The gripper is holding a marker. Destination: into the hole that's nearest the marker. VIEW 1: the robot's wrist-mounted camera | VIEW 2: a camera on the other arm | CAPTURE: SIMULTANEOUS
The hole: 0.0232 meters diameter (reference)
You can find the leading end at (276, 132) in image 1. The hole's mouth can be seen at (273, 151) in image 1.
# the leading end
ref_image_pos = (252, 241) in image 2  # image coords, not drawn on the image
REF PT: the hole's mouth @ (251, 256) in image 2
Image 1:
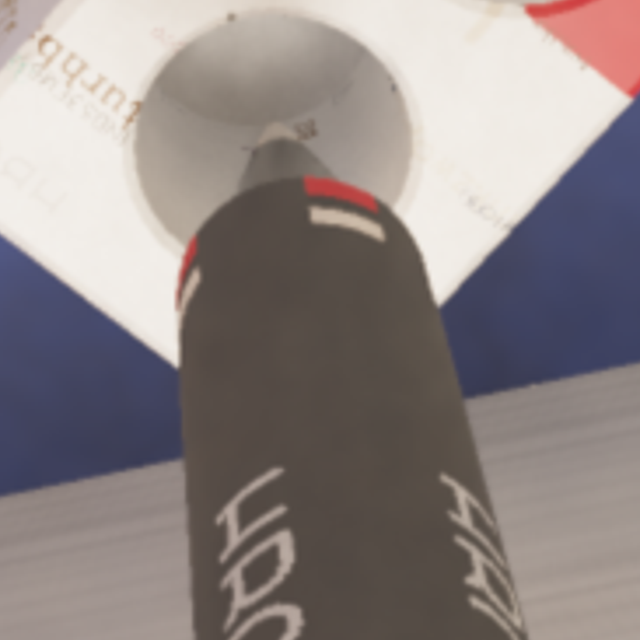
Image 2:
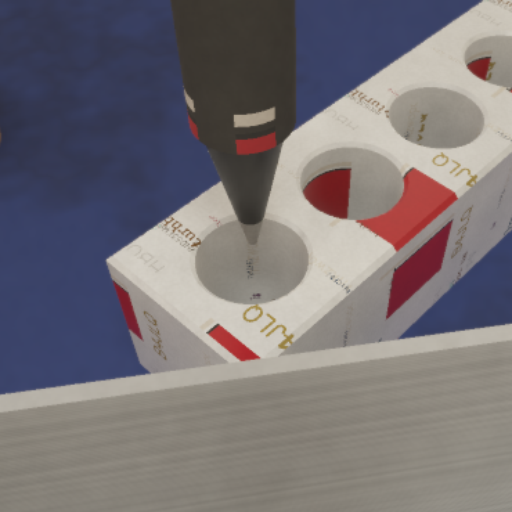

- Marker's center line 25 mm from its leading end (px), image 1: (297, 261)
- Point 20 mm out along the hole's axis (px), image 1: (289, 252)
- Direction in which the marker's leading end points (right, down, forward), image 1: [-0.01, -0.26, 0.97]
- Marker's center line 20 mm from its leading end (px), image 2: (246, 166)
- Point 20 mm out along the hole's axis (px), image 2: (245, 183)
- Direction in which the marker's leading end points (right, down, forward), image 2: [-0.03, 0.58, 0.82]
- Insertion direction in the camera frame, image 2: [-0.03, 0.58, 0.82]
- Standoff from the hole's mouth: 1.8 mm
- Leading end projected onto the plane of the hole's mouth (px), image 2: (253, 247)
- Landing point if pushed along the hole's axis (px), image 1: (274, 124)
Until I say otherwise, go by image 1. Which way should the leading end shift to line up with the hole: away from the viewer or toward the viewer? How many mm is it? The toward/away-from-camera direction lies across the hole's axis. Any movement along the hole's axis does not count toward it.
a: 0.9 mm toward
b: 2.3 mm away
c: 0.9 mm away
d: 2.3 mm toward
b
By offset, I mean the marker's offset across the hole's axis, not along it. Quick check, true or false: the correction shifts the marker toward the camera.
False
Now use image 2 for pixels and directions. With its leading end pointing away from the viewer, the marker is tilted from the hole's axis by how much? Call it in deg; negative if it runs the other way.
0
